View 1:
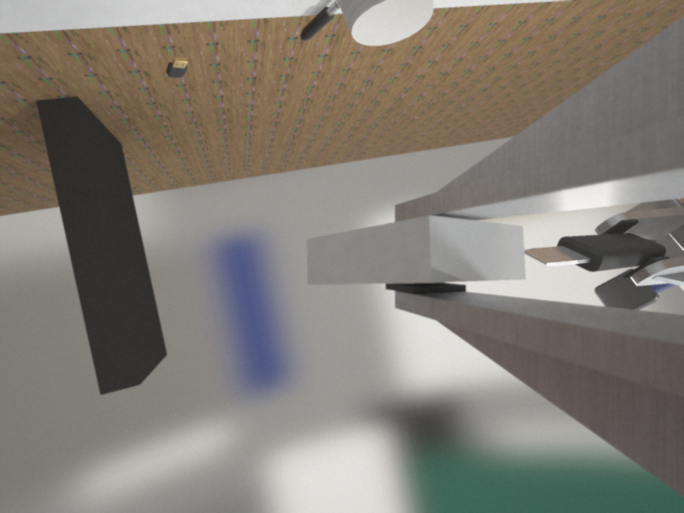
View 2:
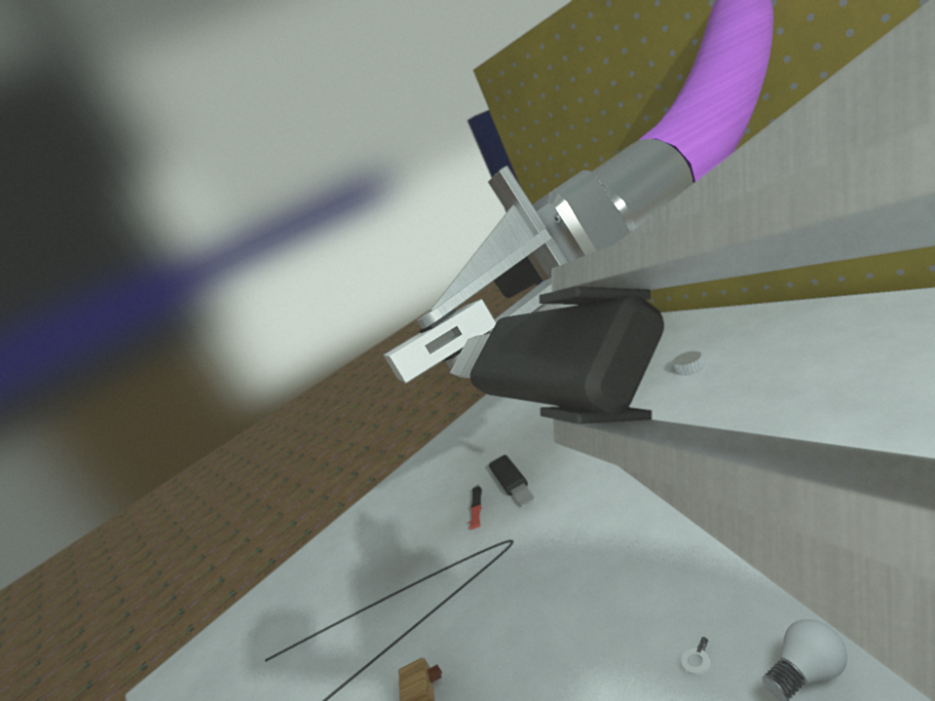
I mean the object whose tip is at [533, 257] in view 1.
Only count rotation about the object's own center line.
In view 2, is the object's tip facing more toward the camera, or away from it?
Away
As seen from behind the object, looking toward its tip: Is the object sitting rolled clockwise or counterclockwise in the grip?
Clockwise
